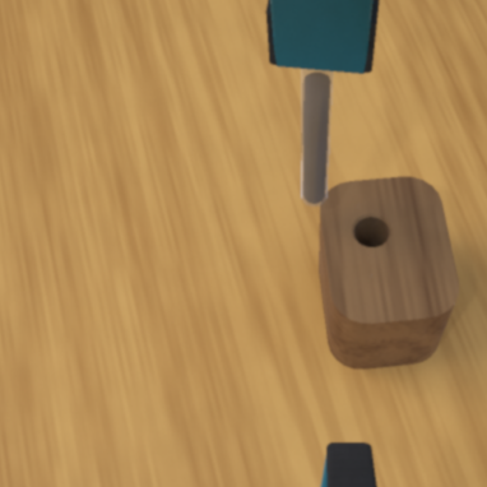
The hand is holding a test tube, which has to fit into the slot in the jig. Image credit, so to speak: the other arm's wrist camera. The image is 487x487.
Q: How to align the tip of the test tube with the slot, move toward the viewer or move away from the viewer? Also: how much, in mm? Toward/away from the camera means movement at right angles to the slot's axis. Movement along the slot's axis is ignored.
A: Toward, 2 mm
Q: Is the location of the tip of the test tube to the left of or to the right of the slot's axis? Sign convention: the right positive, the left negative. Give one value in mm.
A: -20
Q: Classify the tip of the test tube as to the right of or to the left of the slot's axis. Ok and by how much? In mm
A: Left, 20 mm
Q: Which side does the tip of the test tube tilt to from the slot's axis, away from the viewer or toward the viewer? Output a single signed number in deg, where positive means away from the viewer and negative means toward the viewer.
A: -6
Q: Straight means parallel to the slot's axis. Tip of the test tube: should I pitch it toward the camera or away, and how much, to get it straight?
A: Away, 6°
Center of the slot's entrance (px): (371, 230)
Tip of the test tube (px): (314, 197)
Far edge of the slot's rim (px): (372, 215)
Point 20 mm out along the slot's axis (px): (376, 195)
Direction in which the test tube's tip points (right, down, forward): [-0.01, 0.47, 0.88]
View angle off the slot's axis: 33°
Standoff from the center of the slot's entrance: 14 mm
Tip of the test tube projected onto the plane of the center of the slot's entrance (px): (313, 222)
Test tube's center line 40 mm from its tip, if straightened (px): (314, 111)
